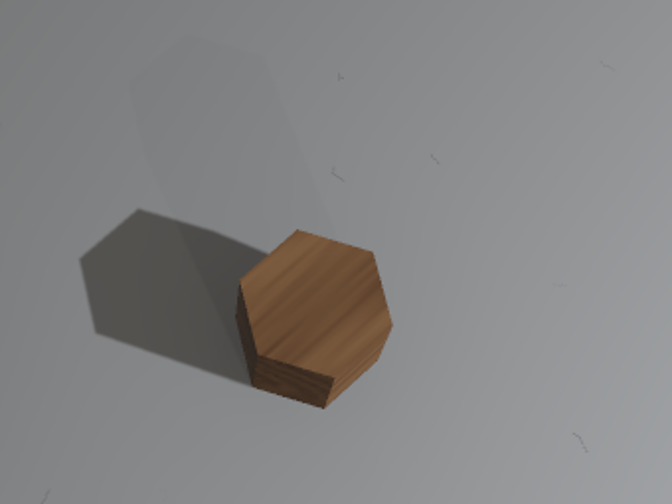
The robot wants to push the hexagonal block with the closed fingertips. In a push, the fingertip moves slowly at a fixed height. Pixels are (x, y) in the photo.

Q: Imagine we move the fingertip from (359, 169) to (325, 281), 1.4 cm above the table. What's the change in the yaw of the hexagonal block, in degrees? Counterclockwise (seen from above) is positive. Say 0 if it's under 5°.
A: 0
